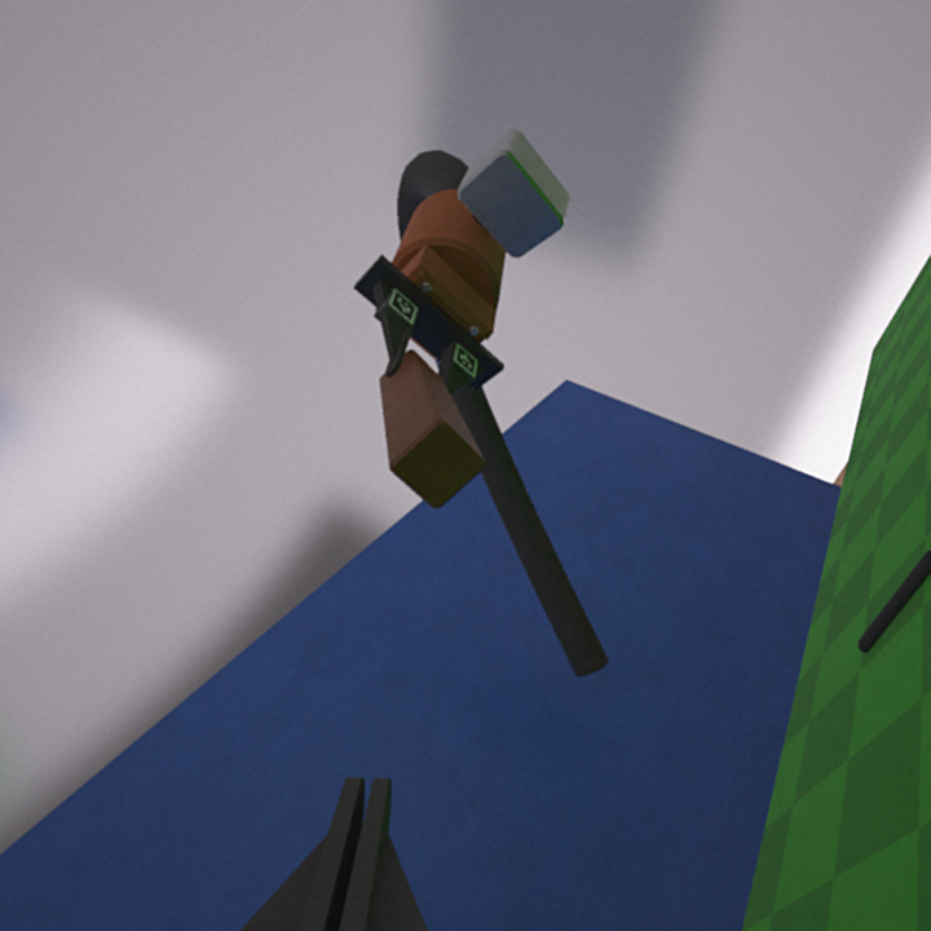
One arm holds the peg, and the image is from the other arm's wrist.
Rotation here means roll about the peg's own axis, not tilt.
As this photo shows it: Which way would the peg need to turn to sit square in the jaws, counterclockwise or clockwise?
counterclockwise
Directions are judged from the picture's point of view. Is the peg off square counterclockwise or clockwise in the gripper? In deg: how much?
clockwise, 5.8°
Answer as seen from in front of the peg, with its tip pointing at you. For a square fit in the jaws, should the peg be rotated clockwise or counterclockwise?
counterclockwise
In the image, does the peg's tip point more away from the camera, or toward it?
toward
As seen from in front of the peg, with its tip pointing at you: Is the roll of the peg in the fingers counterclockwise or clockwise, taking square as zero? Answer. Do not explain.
clockwise
